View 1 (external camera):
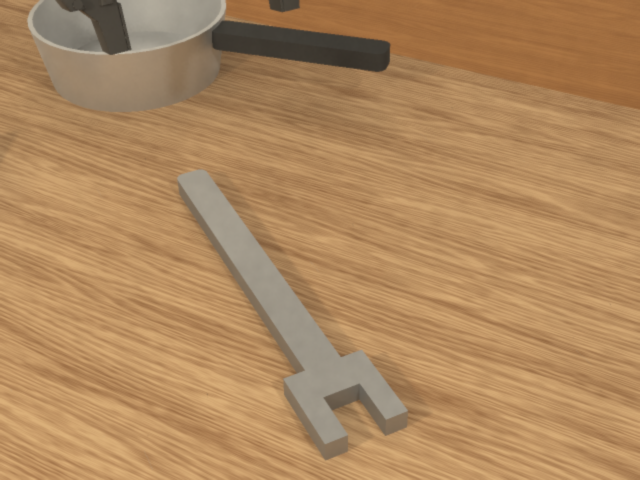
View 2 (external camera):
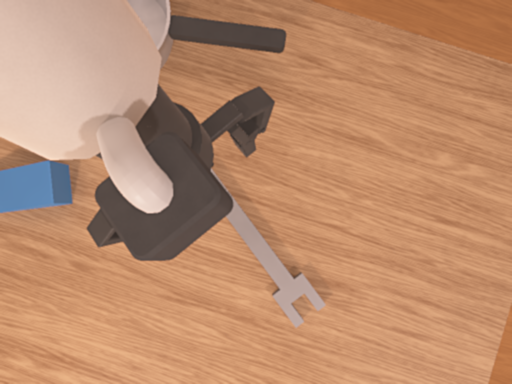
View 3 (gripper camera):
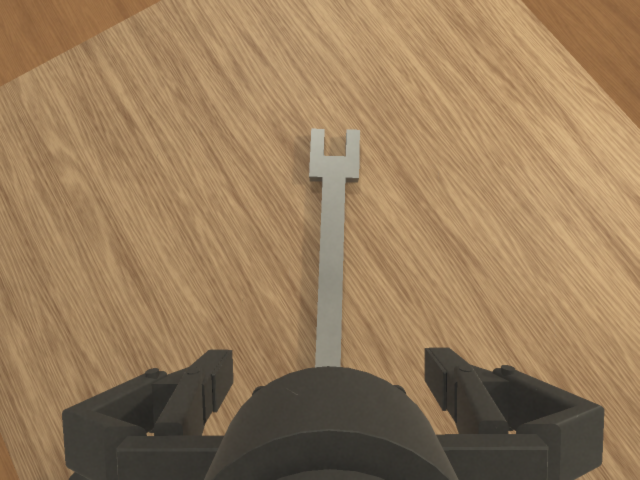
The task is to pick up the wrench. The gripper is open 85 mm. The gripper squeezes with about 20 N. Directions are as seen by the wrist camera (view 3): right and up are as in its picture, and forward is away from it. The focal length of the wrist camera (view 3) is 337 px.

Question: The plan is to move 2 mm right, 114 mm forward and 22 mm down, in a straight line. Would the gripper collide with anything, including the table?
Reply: No.
